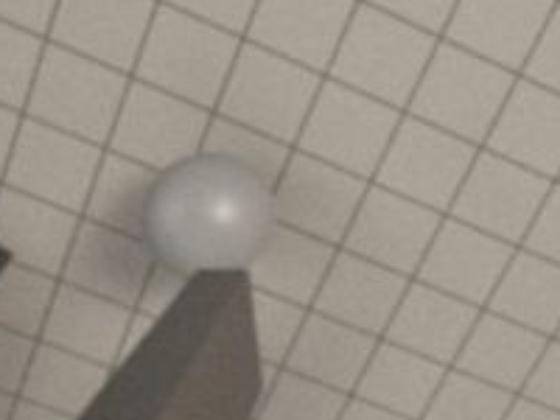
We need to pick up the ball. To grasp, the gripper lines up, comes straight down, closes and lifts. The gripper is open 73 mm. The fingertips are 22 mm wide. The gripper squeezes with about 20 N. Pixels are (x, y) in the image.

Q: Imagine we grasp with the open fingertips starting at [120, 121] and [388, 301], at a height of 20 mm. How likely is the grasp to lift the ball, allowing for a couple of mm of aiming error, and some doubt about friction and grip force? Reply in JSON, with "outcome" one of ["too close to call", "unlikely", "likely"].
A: {"outcome": "too close to call"}
